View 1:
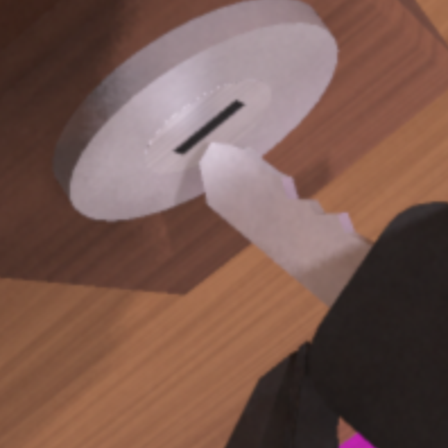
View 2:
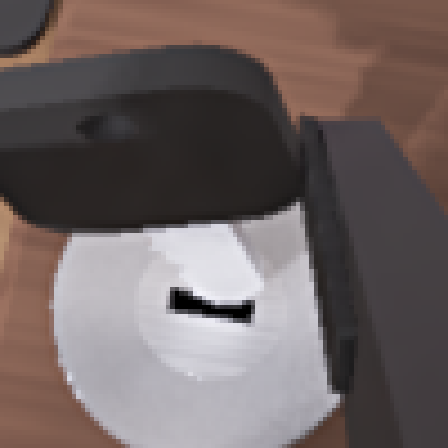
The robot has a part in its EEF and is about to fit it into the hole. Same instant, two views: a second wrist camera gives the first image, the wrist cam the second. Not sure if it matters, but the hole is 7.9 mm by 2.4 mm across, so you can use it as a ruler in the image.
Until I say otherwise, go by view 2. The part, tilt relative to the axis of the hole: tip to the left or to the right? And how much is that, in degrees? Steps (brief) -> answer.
Tip at [230, 291]
30 mm back along its center line: [134, 148]
If it were straight, that would be at [251, 154]
The difference has a component of 116.7 px to the left
At about 14.25 px/mm, that's 116.7 / 14.25 = 8.2 mm
Its back end leans asin(8.2 / 30) = 16° that way, so its tip points to the right
Final answer: 16 degrees right
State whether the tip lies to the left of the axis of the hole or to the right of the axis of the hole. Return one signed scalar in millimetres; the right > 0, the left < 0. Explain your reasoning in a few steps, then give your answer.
Tip at [230, 291], hole at [211, 305]
Gap along the axis ≈ 1.6 mm
Pushed straight in, it lands at [229, 296]
Its miss has a component of 16.5 px to the right
Scale that way ≈ 11.12 px/mm
Offset = 16.5 / 11.12 = 1.5 mm
Final answer: 1.5
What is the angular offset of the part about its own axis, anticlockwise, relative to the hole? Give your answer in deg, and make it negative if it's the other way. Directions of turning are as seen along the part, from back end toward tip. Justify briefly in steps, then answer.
Across its tip, its midline runs from [217, 292] to [242, 290]
Matched to the hole, that would run from [217, 290] to [242, 292]
So it's rolled about 10° anticlockwise
Final answer: 10
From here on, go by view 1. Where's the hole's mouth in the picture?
[209, 127]
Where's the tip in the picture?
[211, 152]
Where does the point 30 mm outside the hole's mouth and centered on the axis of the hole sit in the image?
[387, 392]
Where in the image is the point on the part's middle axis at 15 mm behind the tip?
[328, 250]
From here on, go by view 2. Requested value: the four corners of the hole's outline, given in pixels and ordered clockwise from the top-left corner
[170, 286], [256, 300], [252, 325], [166, 311]
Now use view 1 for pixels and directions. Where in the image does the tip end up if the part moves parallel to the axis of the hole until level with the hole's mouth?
[202, 138]
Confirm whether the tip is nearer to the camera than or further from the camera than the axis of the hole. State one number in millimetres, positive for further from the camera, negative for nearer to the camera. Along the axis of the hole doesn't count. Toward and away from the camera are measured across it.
1.4
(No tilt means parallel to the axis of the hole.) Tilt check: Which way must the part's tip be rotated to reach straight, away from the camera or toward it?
The tip must be rotated 5° toward the camera.
